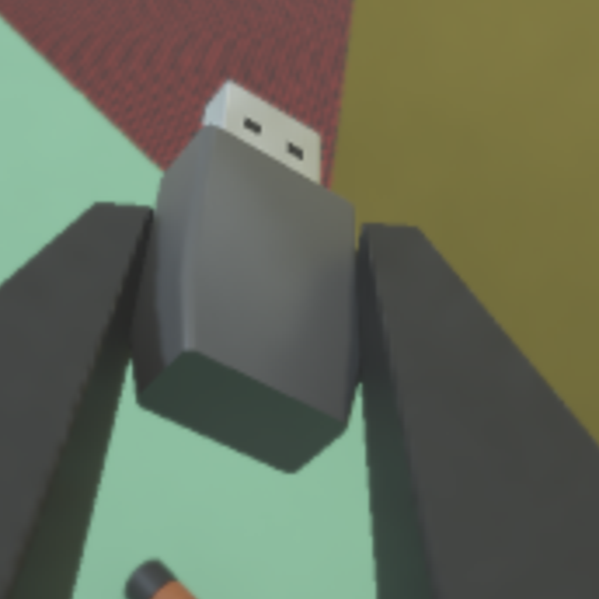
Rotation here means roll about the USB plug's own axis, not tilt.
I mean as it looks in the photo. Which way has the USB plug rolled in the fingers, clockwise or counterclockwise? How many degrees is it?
31° clockwise
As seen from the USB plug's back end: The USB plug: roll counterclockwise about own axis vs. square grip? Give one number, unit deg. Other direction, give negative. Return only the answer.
-31
